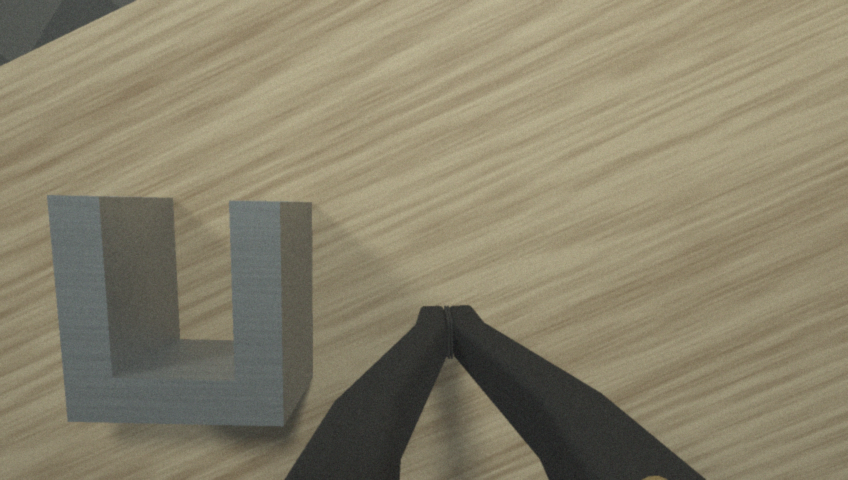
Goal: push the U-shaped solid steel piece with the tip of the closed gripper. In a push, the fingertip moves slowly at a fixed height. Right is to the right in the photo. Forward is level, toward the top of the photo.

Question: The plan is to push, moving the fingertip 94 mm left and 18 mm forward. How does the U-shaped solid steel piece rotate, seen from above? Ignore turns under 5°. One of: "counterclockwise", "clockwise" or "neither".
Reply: counterclockwise
